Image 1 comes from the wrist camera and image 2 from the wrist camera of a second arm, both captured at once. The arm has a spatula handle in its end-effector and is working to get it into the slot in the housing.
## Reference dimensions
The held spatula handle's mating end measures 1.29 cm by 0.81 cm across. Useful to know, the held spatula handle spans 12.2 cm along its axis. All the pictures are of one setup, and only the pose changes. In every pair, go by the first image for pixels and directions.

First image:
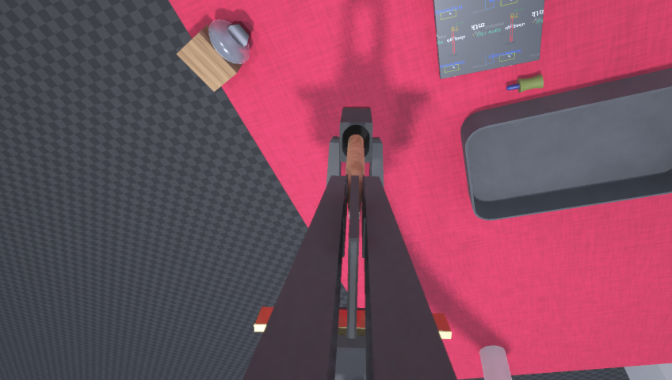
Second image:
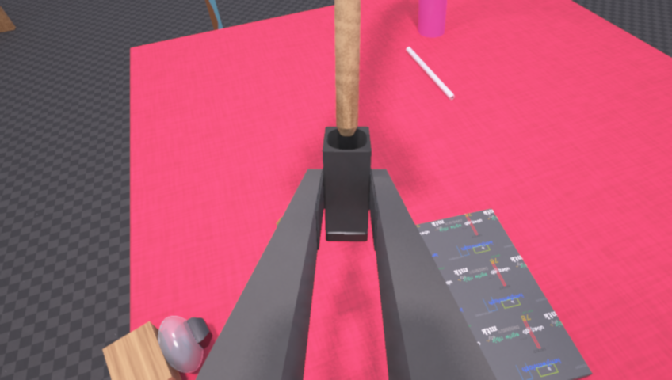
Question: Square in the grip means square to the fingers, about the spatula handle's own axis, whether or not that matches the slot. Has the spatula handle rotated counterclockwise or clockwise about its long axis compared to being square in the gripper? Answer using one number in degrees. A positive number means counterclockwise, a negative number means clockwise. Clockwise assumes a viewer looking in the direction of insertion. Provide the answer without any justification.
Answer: 0
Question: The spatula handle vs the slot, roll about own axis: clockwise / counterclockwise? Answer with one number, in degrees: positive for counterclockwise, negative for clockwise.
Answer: 0
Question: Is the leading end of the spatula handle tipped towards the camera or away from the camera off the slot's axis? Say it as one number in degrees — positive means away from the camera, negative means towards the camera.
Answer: 0
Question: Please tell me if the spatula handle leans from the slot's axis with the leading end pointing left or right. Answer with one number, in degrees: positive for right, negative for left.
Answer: 0
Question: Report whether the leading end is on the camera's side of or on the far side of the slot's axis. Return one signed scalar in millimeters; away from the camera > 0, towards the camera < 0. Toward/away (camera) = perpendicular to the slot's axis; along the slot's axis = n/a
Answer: 0.0
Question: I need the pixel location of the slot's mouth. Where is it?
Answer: (355,142)
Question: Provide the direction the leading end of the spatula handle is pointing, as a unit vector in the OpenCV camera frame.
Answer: [0.05, -0.41, 0.91]
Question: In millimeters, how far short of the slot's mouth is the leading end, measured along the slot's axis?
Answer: 2.6 mm

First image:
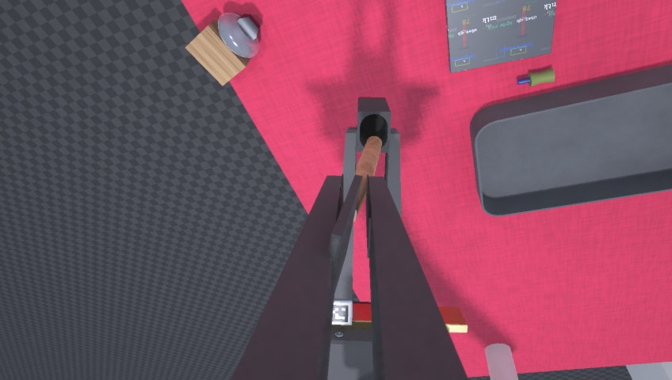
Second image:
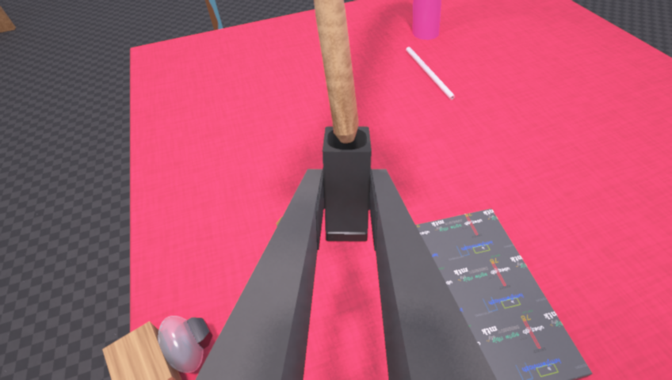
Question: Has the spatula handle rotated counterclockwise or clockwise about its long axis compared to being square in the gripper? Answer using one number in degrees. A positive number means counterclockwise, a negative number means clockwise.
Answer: -9
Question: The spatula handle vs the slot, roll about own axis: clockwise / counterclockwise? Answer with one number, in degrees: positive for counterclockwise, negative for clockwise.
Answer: -9
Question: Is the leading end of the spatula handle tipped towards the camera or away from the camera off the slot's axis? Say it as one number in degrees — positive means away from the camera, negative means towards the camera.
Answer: 2
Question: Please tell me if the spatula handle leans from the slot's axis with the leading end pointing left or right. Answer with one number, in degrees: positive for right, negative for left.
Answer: 7
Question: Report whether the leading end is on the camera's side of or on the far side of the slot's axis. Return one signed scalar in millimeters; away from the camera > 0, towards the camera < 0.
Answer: 6.4
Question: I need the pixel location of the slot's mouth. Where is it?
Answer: (373,132)
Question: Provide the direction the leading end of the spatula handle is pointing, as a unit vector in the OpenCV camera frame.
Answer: [0.18, -0.39, 0.90]
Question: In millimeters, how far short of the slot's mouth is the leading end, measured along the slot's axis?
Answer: 3.0 mm
